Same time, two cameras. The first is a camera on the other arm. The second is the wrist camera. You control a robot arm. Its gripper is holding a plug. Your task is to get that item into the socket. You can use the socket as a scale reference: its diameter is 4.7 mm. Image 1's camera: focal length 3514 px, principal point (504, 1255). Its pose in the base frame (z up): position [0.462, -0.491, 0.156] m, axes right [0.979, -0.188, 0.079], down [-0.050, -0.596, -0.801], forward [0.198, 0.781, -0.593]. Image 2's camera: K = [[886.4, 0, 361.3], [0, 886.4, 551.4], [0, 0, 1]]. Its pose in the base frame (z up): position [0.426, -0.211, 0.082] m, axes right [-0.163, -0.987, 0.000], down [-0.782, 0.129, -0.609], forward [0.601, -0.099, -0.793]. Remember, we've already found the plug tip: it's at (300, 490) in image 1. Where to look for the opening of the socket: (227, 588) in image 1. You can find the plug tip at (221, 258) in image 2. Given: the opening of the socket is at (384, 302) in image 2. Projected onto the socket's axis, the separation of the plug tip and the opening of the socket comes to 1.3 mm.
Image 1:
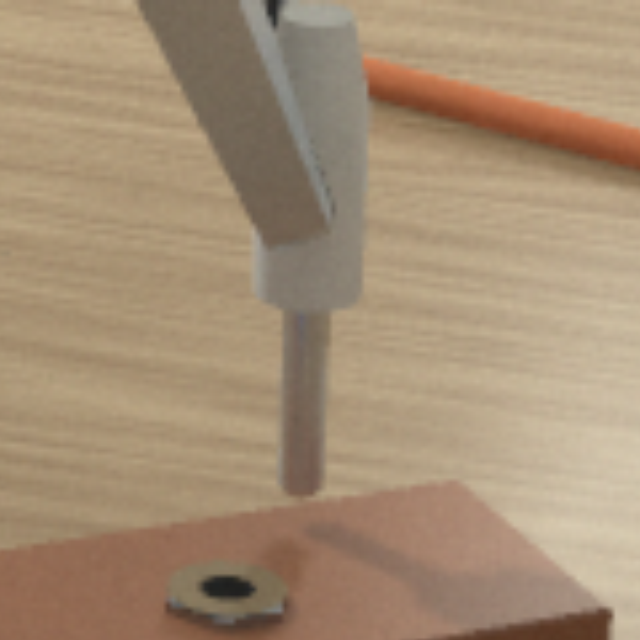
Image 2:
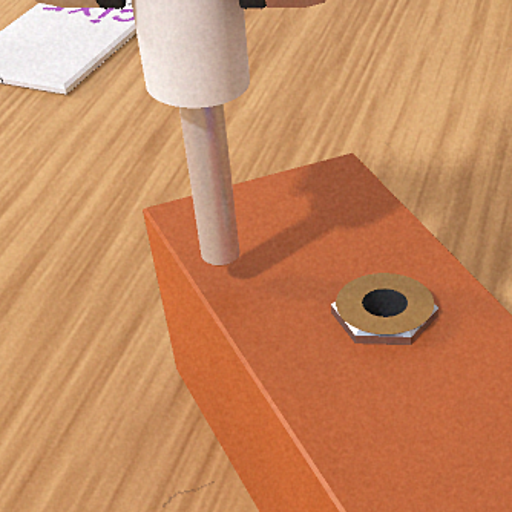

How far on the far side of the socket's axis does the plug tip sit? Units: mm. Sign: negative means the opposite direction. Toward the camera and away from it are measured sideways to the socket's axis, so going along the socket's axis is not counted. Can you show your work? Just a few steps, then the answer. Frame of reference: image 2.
Image 2: lower end at (221, 258), socket at (384, 302)
Image 1: lower end at (300, 490), socket at (227, 588)
Let g be the gap along the axis, d the offset away from image 2's camera, and s the offset to the right in image 2
s ≈ -16.6 mm
In image 2 it looks 4.2 mm out along the axis: 0.8 g + 0.59 d + 0.07 s = 4.2
In image 1 it looks 6.0 mm across the axis (right is positive): 1.0 d + 0.06 s = 6.0
Solving: g = 1.5 mm, d = 7.0 mm
Final answer: 7.0
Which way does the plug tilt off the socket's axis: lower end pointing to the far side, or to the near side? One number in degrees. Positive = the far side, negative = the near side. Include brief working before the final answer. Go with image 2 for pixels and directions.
If it were straight, the plug would be seen about 56° from end-on
It's seen about 56° from end-on
Its upper end leans 56 - 56 = 0°
Final answer: 0
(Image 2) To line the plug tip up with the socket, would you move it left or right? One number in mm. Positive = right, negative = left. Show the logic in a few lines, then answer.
Lower end at (221, 258), socket at (384, 302)
Gap along the axis ≈ 1.3 mm
Pushed straight in, it lands at (222, 269)
Its miss has a component of 159.7 px left
Scale that way ≈ 9.64 px/mm
Offset = 159.7 / 9.64 = 16.6 mm
Final answer: 16.6
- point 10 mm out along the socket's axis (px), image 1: (231, 475)
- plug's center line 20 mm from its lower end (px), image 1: (308, 268)
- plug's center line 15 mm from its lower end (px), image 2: (202, 115)
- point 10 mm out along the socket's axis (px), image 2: (387, 213)
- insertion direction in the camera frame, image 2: [0.00, 0.61, 0.79]
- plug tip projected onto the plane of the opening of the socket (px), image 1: (299, 505)
